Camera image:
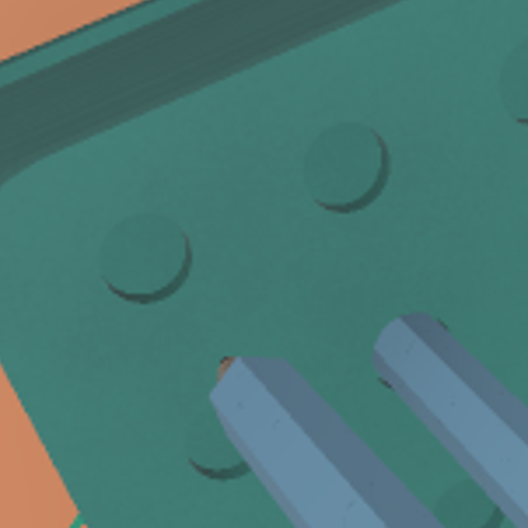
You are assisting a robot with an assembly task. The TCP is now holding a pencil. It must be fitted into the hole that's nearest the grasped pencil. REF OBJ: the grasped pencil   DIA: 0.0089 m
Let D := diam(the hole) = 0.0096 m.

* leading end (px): (225, 361)
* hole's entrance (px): (146, 258)
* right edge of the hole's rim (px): (191, 253)
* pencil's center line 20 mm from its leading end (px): (285, 432)
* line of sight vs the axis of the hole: 22°
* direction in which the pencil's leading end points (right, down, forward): [-0.37, -0.41, 0.83]
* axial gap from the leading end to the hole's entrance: 16 mm
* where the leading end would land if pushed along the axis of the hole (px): (186, 305)
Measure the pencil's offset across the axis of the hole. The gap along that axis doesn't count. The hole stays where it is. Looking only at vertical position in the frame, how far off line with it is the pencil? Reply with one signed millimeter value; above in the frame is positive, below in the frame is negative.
-6 mm
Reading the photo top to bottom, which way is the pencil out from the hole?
Toward the bottom
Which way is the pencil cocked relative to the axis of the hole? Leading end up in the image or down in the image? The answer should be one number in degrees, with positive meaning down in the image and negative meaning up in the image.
+3
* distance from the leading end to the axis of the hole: 7 mm
